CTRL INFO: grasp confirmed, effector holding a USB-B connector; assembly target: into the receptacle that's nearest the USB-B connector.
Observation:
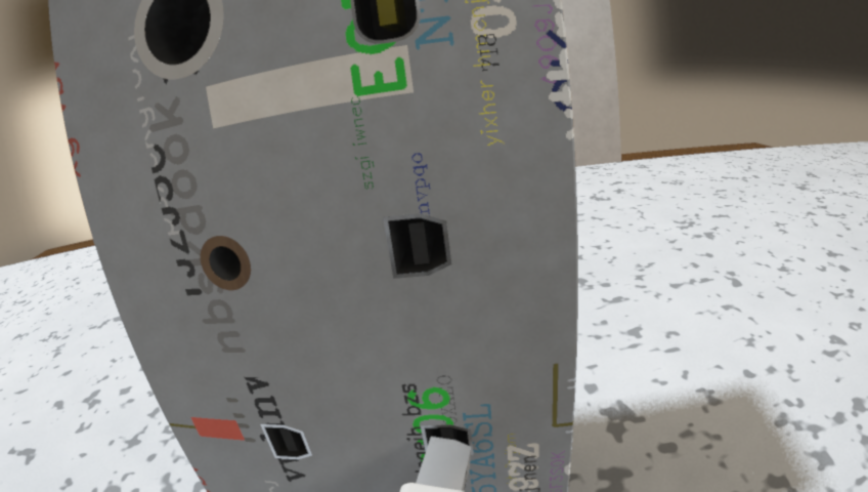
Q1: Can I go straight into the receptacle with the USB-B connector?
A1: Not yet. Tilt the USB-B connector's tail end 8 degrees right, pivoting on its leading end. Roll it 7 degrees counterclockwise, as seen from its tail end. Move the USB-B connector 1 mm left. Then push it straight in.
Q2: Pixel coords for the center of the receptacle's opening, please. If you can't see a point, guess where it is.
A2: [448, 443]
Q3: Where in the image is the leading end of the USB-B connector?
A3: [450, 453]
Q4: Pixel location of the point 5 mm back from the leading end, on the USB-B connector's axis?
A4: [445, 473]
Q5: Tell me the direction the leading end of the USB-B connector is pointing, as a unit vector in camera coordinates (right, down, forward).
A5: [0.21, -0.37, 0.91]
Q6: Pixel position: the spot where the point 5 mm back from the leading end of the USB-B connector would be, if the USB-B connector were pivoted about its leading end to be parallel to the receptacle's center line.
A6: [449, 473]
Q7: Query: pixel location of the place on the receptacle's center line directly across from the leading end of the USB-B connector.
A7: [447, 452]
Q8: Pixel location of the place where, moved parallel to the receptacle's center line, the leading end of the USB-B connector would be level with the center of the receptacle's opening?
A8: [451, 444]
